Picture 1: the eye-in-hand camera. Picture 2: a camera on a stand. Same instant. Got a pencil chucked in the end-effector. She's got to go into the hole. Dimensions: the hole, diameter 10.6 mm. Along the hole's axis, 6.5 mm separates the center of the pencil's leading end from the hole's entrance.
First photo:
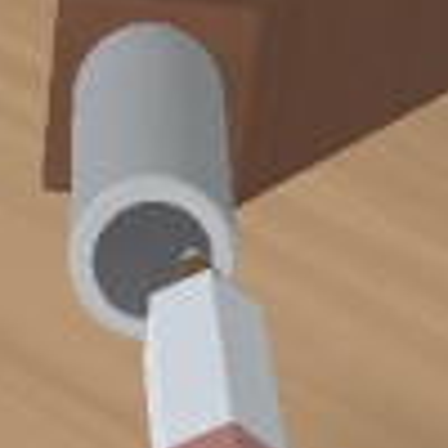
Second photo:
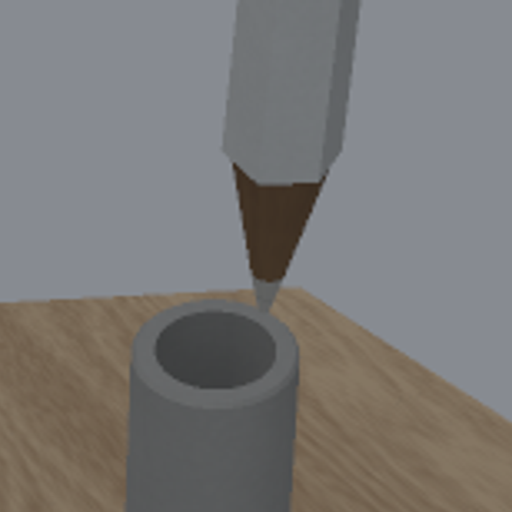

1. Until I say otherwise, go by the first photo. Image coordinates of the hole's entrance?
[153, 261]
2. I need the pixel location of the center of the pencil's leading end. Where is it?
[191, 254]
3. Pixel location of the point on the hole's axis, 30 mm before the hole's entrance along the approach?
[157, 413]
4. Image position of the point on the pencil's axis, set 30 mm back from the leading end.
[210, 395]
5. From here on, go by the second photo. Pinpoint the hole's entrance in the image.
[215, 349]
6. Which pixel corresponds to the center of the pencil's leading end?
[263, 309]
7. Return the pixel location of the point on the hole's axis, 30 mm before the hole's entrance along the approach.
[229, 68]
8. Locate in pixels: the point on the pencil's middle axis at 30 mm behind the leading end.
[296, 26]
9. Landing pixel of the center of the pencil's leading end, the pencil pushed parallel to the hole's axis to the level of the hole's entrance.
[260, 368]
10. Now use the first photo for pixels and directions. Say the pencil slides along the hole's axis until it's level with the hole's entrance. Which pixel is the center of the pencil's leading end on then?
[190, 224]
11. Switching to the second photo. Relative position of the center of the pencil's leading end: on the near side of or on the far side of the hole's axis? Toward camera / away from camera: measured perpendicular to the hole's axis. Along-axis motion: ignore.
near side
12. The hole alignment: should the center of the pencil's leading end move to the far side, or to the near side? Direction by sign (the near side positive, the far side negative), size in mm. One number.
-2.3
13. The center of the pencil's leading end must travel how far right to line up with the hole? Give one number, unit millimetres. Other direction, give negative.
-4.0
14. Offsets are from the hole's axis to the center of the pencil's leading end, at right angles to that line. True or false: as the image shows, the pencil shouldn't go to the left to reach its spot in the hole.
False
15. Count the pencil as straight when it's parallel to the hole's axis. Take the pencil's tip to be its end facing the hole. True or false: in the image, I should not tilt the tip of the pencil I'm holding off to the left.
True
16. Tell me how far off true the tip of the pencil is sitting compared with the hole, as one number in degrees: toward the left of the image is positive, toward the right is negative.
3°
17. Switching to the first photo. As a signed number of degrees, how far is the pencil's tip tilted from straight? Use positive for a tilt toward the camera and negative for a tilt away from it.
-2°
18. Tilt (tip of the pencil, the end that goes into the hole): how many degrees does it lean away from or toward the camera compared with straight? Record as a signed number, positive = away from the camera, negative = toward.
2°
